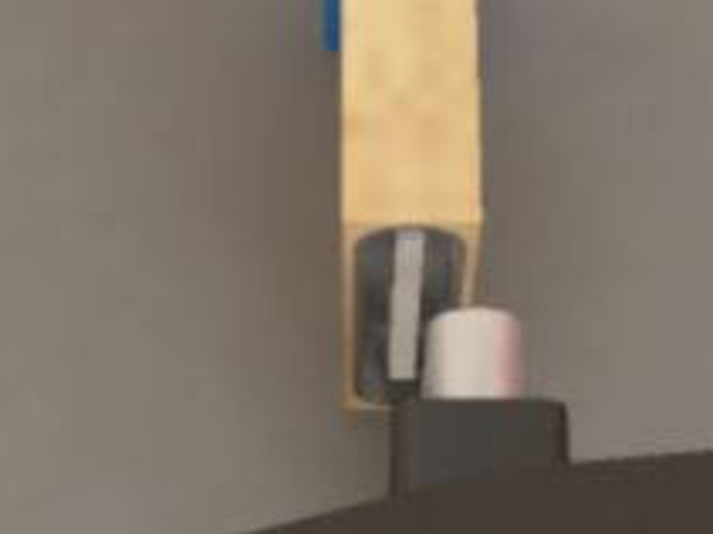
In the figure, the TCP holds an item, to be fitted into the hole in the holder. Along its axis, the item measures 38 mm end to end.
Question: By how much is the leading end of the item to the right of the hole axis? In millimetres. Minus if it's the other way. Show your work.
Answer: Leading end at [464, 395], hole at [405, 324]
Gap along the axis ≈ 5.4 mm
Pushed straight in, it lands at [462, 322]
Its miss has a component of 57.1 px to the right
Scale that way ≈ 14.28 px/mm
Offset = 57.1 / 14.28 = 4.0 mm
=> 4.0
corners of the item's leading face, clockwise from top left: [429, 307], [522, 307], [492, 466], [416, 466]
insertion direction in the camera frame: [0.00, -0.92, 0.40]
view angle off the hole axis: 68°
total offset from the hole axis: 4.0 mm
